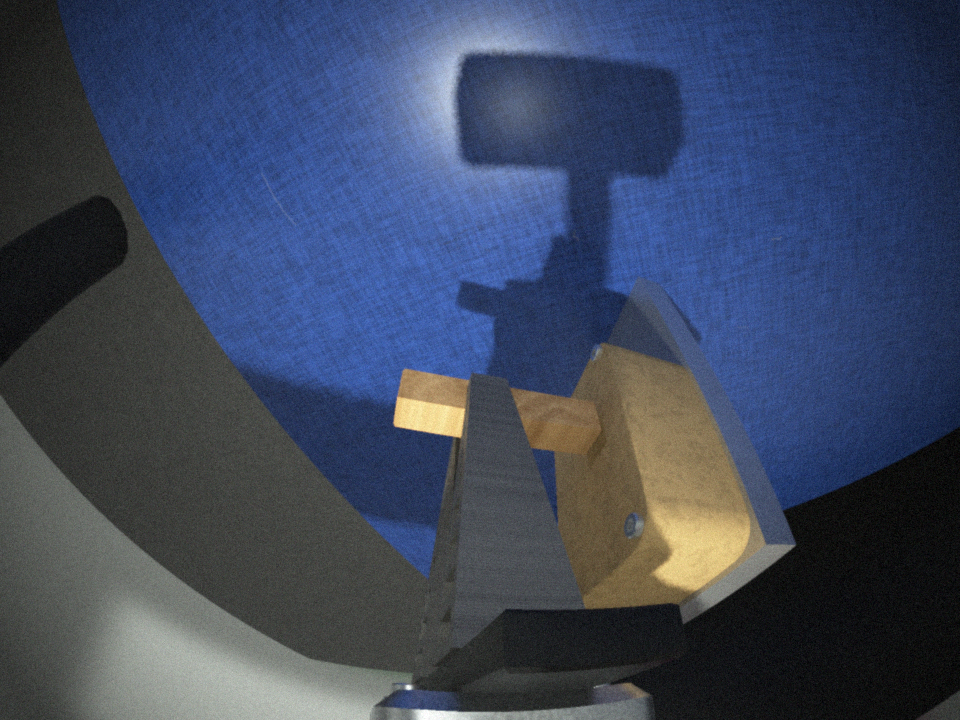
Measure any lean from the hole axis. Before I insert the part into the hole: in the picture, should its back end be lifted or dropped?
Lifted
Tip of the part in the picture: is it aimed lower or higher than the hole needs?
higher
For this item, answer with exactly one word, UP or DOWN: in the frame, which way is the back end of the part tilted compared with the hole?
DOWN
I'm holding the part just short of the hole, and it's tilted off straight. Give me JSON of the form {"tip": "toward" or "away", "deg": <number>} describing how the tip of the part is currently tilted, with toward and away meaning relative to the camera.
{"tip": "away", "deg": 4}
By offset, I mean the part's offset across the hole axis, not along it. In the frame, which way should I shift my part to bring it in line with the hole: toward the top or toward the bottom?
bottom
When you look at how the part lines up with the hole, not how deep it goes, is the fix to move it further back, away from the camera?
No
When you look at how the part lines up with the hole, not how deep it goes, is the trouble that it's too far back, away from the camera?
Yes
